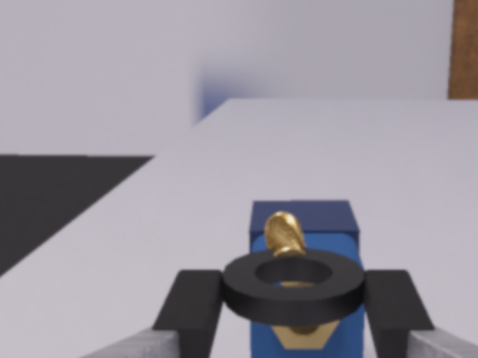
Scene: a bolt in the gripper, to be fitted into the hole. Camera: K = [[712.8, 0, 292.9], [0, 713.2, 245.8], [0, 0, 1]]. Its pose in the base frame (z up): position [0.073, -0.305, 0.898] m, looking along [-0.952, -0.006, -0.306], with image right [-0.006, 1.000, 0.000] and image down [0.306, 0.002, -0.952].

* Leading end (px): [282, 228]
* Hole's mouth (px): [303, 319]
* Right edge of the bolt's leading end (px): [299, 227]
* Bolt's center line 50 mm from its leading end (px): [297, 304]
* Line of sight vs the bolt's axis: 19°
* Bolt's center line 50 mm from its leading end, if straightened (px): [283, 297]
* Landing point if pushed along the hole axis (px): [282, 222]
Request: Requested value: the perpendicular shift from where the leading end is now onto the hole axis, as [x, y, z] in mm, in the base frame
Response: [-0.2, 6.2, -30.0]
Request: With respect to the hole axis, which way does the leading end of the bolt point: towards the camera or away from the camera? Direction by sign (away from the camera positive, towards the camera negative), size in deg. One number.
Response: -2
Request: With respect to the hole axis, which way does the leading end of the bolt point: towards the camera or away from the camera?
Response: Towards
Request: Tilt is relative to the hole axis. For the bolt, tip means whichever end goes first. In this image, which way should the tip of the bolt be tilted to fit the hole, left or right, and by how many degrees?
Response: Right, 3 degrees
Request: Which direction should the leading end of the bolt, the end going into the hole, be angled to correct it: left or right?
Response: right
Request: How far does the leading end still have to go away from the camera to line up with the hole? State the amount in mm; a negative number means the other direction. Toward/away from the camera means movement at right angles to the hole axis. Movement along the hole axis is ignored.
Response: +30.3
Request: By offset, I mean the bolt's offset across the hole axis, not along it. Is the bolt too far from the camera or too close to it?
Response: Too close to the camera, by 30.3 mm.
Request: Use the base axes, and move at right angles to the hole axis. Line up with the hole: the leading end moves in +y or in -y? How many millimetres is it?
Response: +y, 6.2 mm
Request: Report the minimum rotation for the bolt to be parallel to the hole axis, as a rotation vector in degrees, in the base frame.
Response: [0, -2, -3]
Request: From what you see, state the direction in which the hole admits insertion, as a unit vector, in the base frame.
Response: [-1.00, -0.03, 0.00]
